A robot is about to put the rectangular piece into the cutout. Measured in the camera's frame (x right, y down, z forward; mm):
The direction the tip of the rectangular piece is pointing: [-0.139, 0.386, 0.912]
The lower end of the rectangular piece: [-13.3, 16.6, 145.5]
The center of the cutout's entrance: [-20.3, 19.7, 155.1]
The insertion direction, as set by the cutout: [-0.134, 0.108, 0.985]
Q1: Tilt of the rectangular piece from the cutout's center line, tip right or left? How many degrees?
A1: 1° left

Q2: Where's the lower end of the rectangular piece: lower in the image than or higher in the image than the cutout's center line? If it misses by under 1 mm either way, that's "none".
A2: higher

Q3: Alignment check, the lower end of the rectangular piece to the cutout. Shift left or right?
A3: left

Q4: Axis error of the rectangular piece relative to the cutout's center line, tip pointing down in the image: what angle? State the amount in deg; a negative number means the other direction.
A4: 17
